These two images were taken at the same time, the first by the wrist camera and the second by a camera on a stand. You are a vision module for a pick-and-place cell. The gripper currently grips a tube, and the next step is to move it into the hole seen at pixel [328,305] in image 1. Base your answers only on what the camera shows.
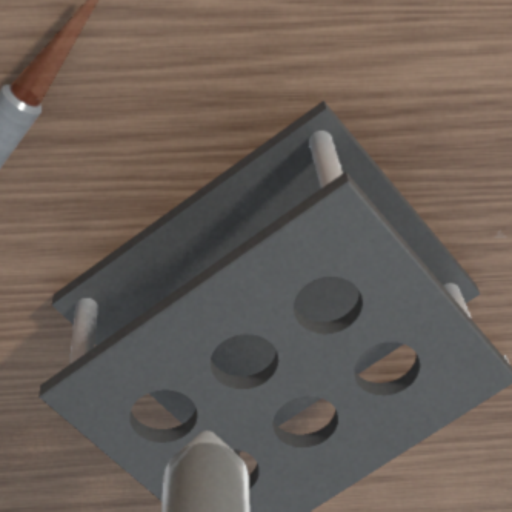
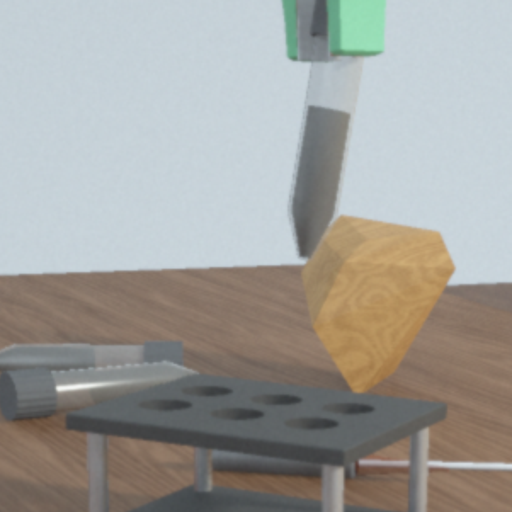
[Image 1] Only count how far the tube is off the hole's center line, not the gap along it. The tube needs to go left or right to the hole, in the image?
Right
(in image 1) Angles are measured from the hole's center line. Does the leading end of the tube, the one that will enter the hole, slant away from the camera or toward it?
away
